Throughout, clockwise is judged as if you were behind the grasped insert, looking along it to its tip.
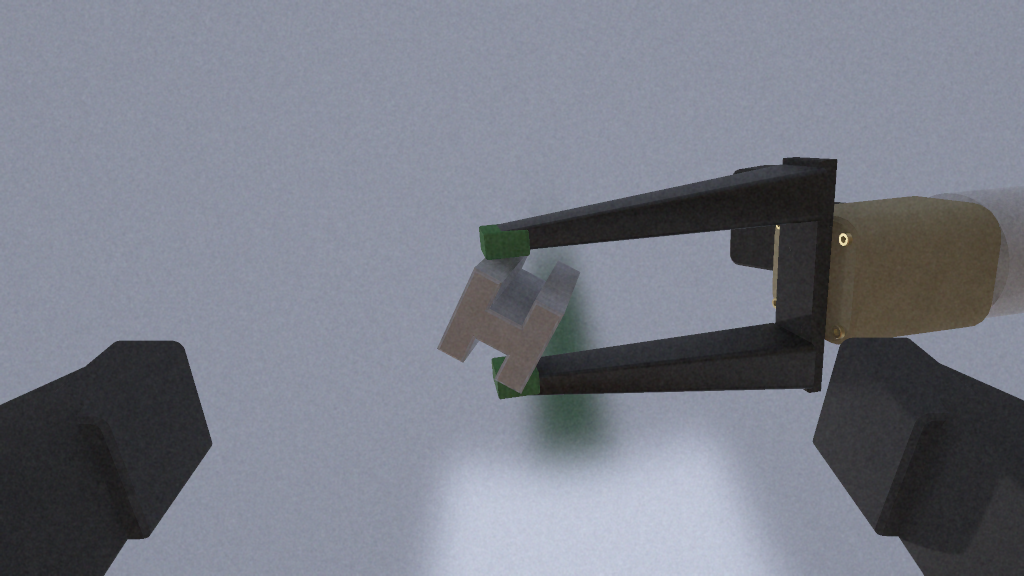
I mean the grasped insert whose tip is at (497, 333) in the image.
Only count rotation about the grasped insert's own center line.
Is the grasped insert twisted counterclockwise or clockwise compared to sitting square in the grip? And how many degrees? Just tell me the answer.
30 degrees counterclockwise

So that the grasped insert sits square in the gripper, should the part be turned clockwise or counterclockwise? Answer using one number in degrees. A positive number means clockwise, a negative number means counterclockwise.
30
